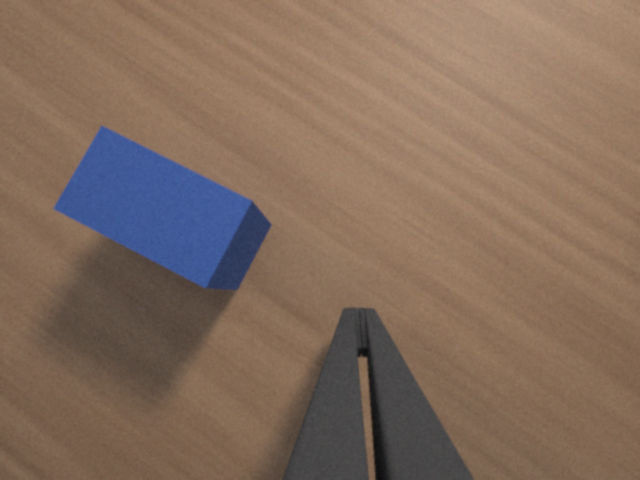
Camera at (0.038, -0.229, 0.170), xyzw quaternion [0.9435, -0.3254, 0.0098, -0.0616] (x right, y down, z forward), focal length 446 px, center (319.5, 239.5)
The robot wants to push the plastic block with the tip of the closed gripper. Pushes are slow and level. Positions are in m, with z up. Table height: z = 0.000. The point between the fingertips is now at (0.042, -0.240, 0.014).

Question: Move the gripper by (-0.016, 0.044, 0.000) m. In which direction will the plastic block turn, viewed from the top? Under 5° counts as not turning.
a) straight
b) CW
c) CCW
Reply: a
